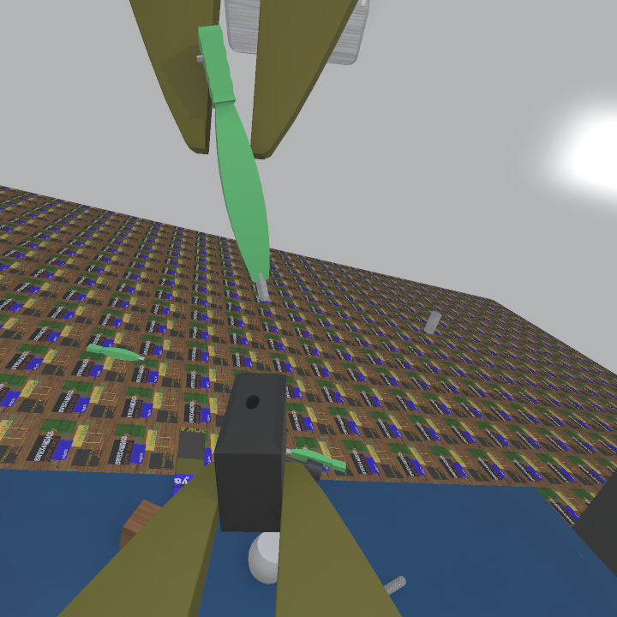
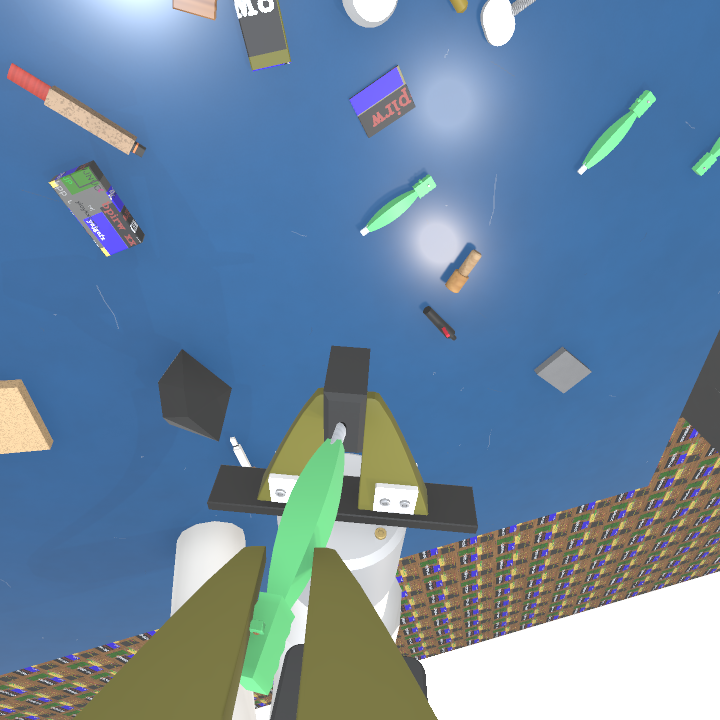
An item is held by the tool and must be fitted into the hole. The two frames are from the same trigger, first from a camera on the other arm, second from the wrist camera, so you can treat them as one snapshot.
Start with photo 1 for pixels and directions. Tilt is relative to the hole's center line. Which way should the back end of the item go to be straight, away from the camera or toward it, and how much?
Toward the camera, 2 degrees.

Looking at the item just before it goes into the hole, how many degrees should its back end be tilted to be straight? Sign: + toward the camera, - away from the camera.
+2°

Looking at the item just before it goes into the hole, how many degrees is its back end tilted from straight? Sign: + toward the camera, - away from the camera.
-2°

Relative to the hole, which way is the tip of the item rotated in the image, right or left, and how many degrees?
Right, 10 degrees

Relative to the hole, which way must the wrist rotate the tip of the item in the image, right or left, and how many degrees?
Left, 10 degrees

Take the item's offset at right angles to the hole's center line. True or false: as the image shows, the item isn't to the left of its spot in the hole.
True

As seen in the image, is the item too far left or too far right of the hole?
Too far right

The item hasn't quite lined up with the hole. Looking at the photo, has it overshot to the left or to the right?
It has overshot to the right.

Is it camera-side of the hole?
No.

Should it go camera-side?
Yes.

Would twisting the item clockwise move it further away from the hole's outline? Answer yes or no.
No

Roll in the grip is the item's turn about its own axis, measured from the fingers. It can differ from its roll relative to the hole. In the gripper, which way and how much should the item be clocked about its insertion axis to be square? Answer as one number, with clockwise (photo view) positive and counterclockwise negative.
14°

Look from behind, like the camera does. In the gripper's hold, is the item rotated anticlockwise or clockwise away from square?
It's rotated anticlockwise by 14 degrees.
